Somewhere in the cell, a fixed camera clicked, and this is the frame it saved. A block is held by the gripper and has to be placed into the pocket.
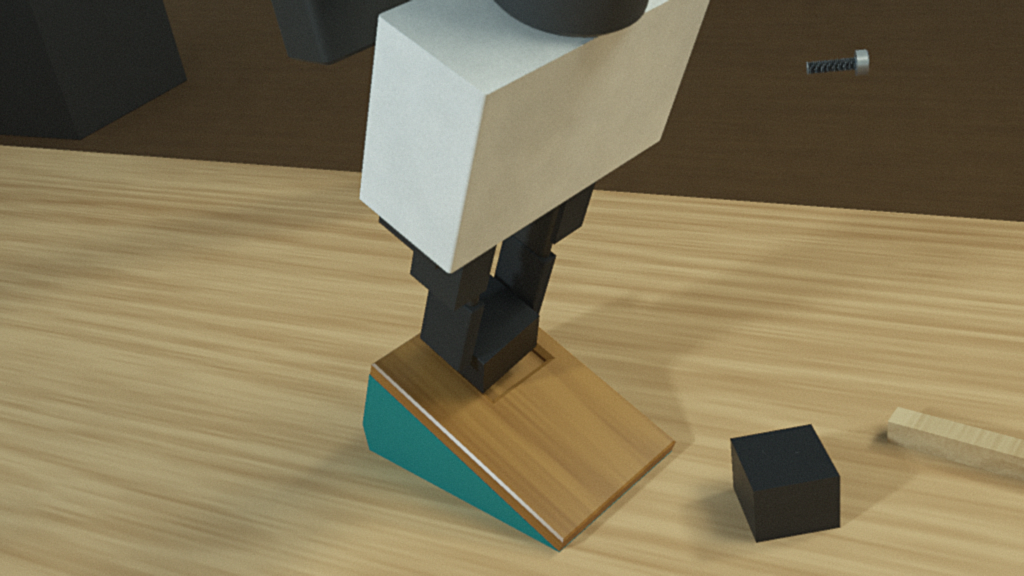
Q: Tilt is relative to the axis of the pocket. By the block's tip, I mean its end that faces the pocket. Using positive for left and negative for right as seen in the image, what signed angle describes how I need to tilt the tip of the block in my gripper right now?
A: 6°

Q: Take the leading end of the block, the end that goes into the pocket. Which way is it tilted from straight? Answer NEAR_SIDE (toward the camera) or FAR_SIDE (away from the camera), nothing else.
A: FAR_SIDE

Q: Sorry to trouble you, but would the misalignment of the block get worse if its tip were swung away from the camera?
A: Yes

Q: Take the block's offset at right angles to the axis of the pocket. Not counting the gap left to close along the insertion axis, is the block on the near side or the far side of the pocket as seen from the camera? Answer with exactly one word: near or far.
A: near

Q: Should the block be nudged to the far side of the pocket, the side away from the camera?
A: Yes

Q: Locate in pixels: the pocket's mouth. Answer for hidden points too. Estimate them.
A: x=492, y=352

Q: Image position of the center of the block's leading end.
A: x=483, y=345

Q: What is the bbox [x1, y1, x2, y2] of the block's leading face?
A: [429, 300, 536, 393]

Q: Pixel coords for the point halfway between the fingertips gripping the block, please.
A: x=480, y=325

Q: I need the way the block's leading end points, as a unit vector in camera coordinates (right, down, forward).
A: [-0.04, 0.54, 0.84]

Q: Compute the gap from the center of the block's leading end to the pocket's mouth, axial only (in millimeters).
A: 5

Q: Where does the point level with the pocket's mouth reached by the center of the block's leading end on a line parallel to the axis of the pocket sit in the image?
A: x=481, y=354

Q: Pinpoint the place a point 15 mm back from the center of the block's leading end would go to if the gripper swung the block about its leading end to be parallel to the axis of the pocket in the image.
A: x=489, y=318

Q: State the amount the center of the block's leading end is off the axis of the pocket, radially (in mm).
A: 4
